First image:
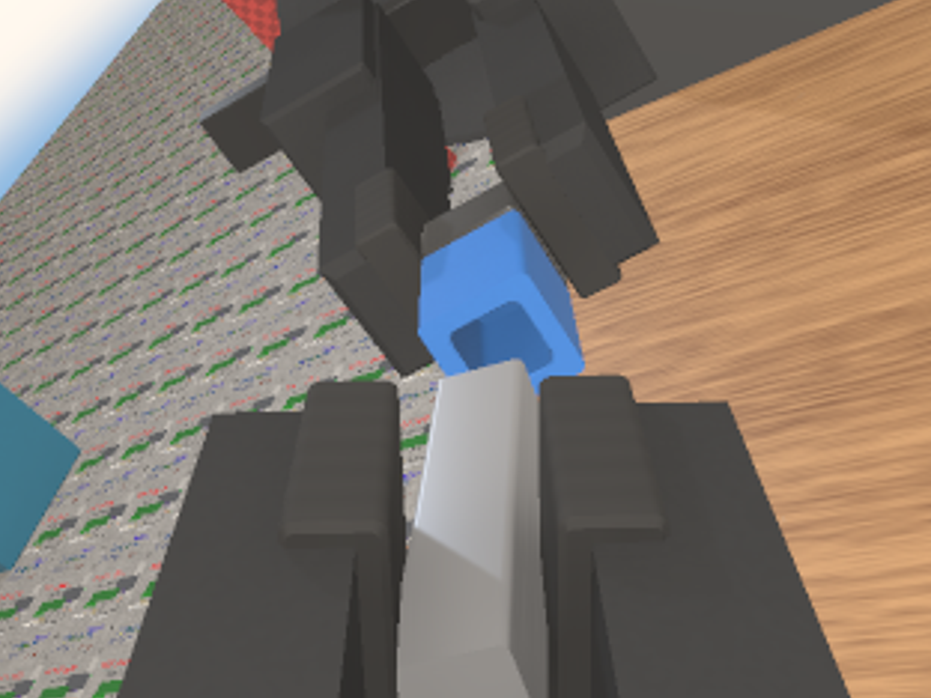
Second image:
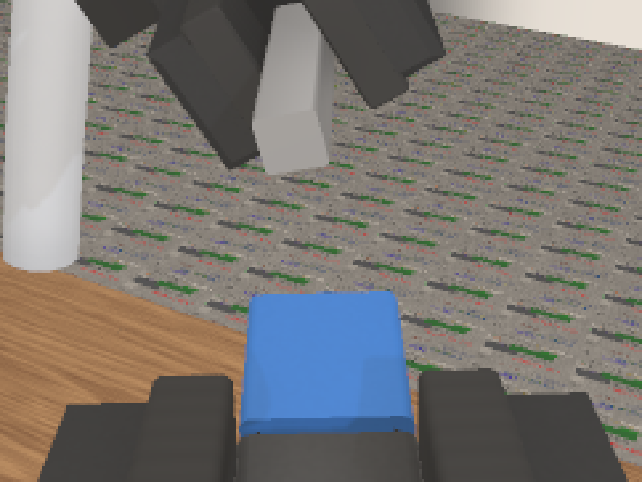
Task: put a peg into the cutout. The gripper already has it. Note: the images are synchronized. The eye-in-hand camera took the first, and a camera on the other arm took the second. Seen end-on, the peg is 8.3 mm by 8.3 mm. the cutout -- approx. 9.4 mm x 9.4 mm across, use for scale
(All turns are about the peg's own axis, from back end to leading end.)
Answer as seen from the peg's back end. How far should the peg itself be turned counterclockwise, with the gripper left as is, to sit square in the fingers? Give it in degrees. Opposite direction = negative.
-18

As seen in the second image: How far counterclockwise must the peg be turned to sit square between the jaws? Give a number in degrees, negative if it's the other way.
18

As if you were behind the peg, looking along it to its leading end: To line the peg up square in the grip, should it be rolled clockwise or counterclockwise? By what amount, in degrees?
18 deg clockwise

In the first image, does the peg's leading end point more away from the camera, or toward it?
away

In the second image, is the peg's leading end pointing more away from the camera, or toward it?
toward
